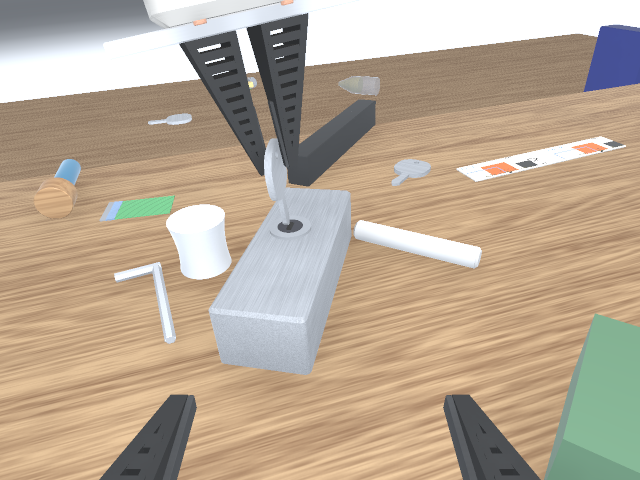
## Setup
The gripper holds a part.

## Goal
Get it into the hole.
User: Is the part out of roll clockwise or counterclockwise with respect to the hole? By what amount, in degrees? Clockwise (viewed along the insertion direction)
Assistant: Can't tell exactly from this view: probably between 3 degrees clockwise and 30 degrees counterclockwise. I'd look again from closer, or from another side.
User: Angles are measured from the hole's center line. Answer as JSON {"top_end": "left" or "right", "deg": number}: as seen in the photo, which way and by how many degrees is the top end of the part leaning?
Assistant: {"top_end": "left", "deg": 4}
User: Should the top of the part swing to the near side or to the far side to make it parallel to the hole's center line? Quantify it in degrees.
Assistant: 9 degrees to the far side
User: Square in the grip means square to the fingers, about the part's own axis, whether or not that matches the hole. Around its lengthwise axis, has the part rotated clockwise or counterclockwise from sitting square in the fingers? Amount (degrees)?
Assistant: Unclear from this view: probably between 54 degrees clockwise and 21 degrees clockwise. A closer look or another angle would help.
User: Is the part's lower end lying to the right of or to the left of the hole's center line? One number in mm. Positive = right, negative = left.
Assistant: -1
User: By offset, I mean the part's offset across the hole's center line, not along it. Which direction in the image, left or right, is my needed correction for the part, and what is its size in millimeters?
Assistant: Right, 1 mm
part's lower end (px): (287, 223)
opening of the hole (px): (290, 226)
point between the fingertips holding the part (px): (278, 169)
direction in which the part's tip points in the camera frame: [0.11, 0.74, 0.66]
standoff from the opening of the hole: 0 mm
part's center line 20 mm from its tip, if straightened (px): (283, 188)
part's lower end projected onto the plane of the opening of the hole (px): (287, 224)
